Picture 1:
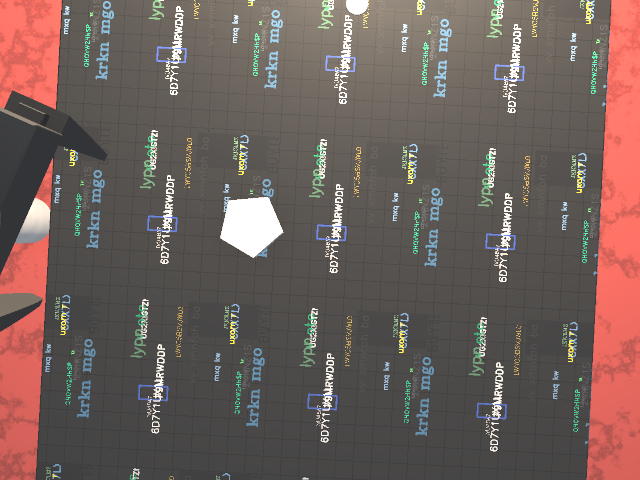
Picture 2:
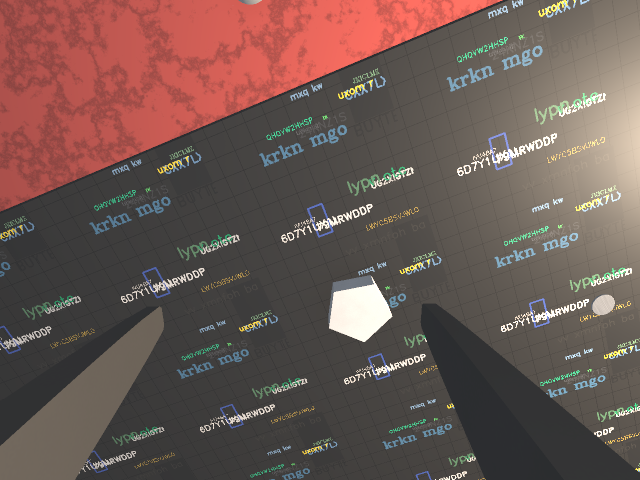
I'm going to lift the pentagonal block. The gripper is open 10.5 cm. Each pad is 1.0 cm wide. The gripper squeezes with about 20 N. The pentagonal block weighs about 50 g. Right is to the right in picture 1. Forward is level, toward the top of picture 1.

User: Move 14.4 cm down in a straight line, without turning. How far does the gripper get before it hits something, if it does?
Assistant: All the way
